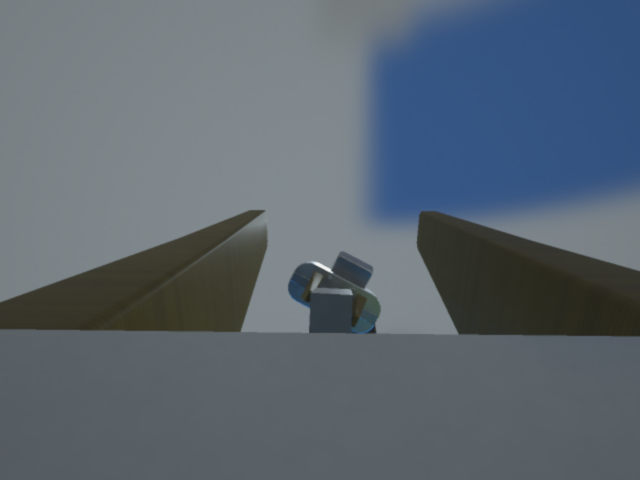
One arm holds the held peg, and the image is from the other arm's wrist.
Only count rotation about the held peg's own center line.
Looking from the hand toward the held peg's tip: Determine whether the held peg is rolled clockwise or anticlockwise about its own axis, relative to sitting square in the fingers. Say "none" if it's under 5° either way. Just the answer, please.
Clockwise

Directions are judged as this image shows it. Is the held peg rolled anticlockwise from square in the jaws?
Yes

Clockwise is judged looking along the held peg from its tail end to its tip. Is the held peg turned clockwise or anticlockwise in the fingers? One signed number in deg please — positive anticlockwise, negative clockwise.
-25

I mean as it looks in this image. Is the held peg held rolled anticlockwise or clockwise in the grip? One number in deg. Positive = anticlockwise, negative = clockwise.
25
